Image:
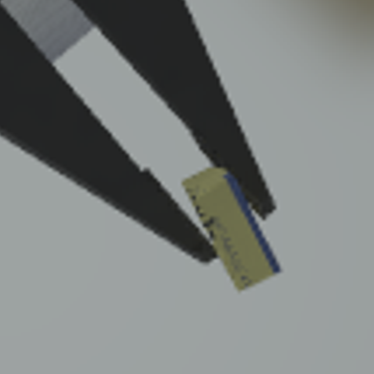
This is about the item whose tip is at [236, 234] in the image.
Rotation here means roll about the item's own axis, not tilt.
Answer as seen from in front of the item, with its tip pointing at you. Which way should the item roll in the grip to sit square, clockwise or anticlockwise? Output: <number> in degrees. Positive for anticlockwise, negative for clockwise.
13
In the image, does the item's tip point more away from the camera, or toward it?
Toward
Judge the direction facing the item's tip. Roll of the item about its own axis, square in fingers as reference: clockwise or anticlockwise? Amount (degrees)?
13 degrees clockwise
